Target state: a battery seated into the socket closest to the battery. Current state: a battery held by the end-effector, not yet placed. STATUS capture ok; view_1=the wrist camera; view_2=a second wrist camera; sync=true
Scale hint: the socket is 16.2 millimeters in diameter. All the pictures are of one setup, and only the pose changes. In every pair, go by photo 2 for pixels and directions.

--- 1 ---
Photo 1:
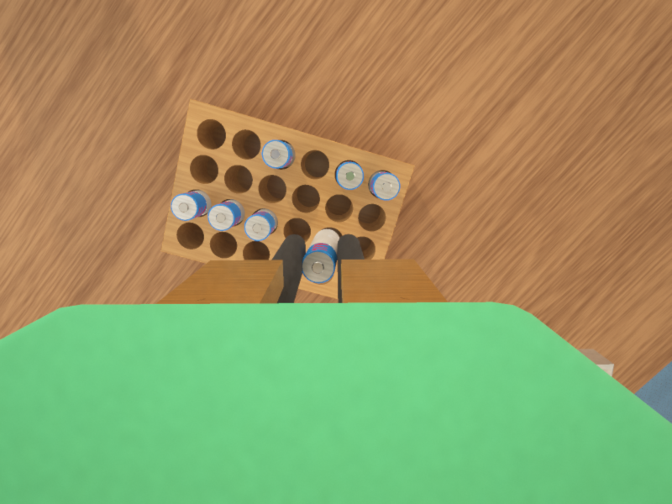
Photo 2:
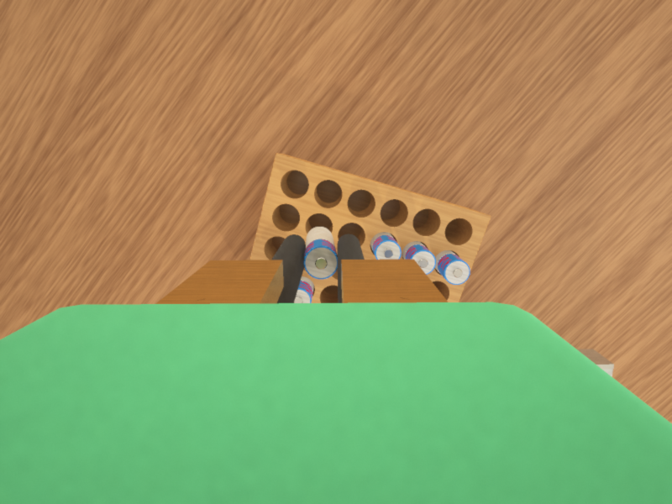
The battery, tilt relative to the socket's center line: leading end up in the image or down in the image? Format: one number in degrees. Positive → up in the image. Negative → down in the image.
0
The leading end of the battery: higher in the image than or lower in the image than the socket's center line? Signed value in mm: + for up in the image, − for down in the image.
-3.4
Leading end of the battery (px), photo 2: (319, 239)
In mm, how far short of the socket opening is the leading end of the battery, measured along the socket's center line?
Unclear at this size: about 14 to 38 mm. A closer look would help.

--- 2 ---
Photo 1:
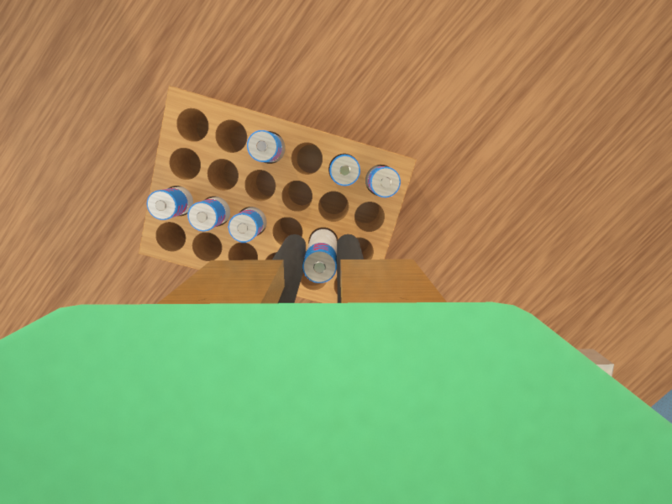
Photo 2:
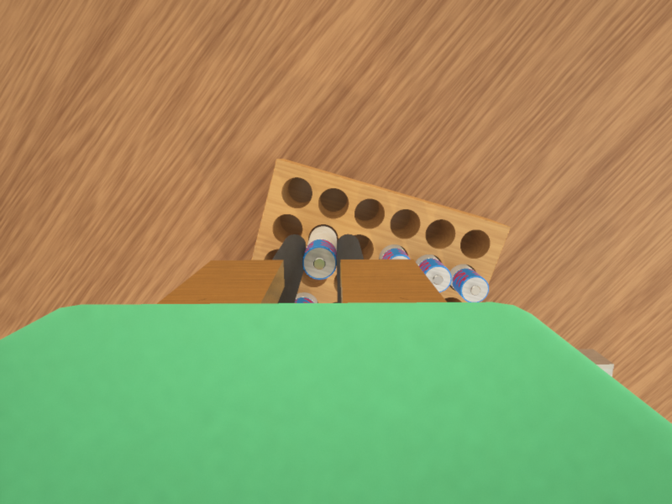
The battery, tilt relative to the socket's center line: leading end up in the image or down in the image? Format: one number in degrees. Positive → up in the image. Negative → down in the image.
0
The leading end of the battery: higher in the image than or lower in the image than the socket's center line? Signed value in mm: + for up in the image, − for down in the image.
0.0
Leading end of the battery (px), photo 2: (323, 239)
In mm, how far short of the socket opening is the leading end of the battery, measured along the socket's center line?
Unclear at this size: about 0 to 17 mm. A closer look would help.

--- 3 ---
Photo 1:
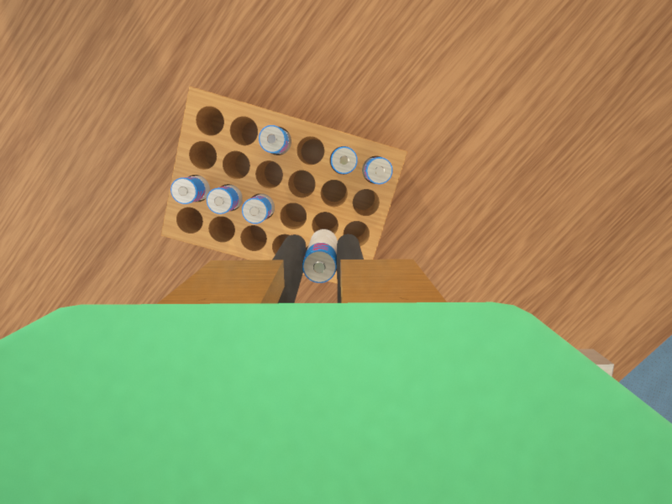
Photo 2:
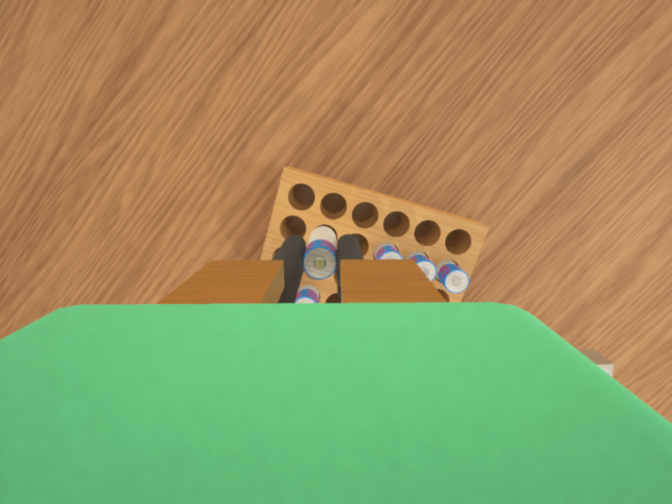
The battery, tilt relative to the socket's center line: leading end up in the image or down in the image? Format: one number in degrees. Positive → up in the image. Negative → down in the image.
0
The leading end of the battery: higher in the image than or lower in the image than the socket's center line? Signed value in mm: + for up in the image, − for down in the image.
4.6
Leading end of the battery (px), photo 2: (322, 239)
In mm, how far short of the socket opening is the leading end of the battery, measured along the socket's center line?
Unclear at this size: about 23 to 48 mm. A closer look would help.
